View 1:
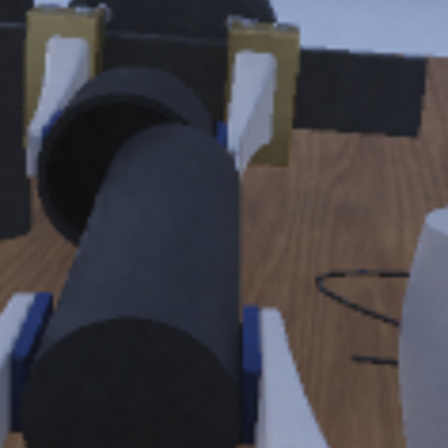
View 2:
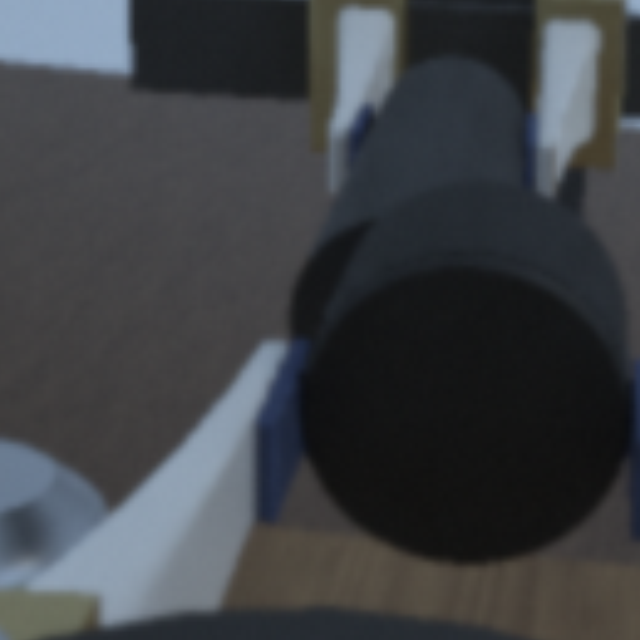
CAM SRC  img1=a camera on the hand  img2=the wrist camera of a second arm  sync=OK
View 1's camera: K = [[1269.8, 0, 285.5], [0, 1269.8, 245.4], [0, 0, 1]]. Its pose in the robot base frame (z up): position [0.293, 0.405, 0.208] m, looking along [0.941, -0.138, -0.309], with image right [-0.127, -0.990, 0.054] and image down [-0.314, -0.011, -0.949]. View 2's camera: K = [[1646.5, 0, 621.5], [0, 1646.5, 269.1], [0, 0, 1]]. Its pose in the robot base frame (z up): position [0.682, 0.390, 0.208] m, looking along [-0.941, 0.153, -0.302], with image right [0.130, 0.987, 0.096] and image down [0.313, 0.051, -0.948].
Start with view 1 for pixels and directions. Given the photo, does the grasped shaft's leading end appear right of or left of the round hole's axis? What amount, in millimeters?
9 mm right

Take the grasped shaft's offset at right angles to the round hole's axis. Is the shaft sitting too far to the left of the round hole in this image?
No

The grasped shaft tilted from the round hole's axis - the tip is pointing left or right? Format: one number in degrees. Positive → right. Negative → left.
-1
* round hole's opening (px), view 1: (123, 179)
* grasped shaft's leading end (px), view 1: (173, 189)
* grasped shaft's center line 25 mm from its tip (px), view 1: (165, 231)
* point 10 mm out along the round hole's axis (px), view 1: (117, 194)
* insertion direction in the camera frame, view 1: [-0.02, -0.31, 0.95]
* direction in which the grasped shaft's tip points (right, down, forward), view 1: [-0.03, -0.31, 0.95]
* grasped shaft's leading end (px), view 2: (399, 323)
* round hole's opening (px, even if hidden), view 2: (483, 319)
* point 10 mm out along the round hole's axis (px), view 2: (488, 289)
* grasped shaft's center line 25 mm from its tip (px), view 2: (418, 254)
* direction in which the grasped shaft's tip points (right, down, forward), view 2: [0.04, 0.31, -0.95]
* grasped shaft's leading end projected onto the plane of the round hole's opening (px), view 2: (399, 324)
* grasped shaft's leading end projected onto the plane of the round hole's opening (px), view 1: (173, 188)

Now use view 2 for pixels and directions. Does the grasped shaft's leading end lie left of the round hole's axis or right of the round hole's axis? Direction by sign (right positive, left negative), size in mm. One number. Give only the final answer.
-9
